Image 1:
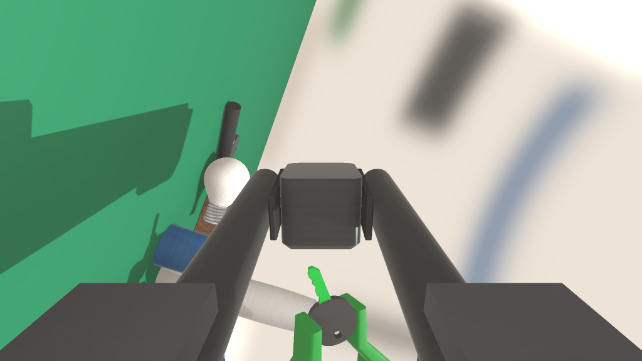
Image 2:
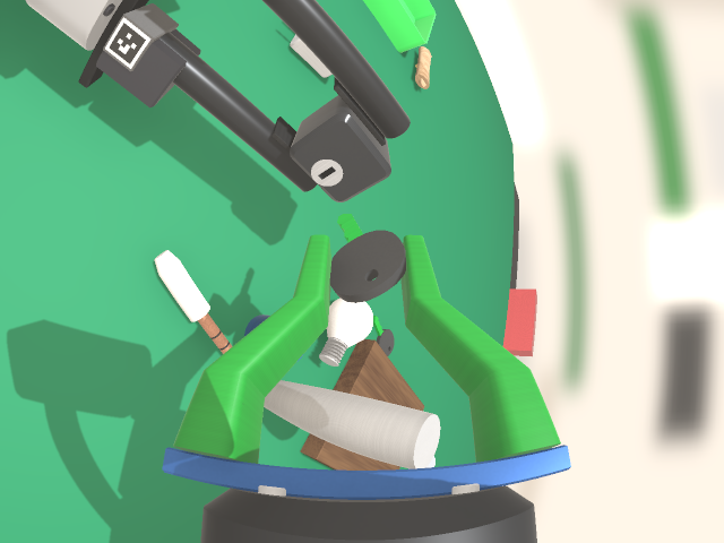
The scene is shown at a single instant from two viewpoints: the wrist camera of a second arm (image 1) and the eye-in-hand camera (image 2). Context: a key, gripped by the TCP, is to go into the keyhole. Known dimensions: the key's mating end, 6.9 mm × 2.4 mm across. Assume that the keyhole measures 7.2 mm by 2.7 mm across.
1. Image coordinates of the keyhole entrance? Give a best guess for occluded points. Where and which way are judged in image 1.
[304, 233]

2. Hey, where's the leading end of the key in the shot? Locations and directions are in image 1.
[310, 267]

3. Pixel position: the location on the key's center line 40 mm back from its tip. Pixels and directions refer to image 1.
[339, 337]

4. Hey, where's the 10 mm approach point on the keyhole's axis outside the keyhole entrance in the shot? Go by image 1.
[304, 255]

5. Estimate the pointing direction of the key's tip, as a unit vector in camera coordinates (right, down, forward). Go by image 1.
[-0.35, -0.92, -0.20]

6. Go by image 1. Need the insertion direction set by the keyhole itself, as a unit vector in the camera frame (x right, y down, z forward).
[0.00, -0.98, -0.22]

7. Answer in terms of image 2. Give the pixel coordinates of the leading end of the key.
[342, 217]

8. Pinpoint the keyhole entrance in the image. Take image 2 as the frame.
[326, 173]

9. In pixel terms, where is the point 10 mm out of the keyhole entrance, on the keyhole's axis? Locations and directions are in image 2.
[324, 187]

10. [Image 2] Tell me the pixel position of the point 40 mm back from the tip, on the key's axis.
[377, 285]

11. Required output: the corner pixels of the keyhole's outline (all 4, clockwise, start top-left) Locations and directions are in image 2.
[317, 175], [331, 166], [336, 170], [322, 179]

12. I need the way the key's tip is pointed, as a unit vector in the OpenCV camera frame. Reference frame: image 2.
[-0.28, -0.58, 0.76]

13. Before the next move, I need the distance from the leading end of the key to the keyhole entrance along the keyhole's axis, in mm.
20.5 mm

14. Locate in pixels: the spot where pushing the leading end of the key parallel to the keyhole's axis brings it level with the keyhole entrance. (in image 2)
[344, 185]

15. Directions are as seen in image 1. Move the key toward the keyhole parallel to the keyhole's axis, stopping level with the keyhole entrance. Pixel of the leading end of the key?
[310, 225]

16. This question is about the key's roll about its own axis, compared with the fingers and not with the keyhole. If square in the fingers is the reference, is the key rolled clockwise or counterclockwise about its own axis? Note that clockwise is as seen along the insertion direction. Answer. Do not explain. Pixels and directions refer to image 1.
Counterclockwise

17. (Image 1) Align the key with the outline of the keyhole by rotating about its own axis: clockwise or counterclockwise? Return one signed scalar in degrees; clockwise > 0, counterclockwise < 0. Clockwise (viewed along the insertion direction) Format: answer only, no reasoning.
-11

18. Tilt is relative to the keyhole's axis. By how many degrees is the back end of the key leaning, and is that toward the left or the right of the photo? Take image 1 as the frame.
20°, toward the right.

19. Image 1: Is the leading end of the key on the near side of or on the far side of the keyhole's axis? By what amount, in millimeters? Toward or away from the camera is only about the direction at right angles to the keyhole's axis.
Far side, 9.0 mm

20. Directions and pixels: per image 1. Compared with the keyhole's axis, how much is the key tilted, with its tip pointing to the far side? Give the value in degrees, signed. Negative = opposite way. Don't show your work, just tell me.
1
